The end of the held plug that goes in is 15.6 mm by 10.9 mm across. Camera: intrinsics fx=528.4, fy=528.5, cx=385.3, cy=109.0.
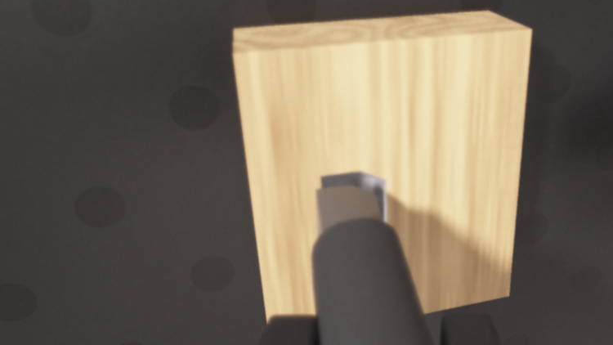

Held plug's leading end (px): (345, 217)
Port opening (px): (355, 210)
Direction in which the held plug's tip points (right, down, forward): [-0.21, -0.50, 0.84]
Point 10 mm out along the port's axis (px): (366, 240)
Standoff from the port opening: 2.7 mm
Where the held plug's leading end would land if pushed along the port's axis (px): (342, 210)
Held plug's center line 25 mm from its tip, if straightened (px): (377, 309)
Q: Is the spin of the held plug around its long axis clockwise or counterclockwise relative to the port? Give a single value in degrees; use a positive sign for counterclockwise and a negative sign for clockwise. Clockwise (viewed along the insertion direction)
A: -1
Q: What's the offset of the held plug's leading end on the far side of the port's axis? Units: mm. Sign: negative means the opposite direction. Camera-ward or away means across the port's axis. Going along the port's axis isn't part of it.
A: -1.2
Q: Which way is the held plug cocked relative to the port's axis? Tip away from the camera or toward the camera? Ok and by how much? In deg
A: Toward, 8°
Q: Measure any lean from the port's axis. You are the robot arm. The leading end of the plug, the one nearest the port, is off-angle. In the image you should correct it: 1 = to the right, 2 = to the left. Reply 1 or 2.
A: 2
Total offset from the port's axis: 2.5 mm
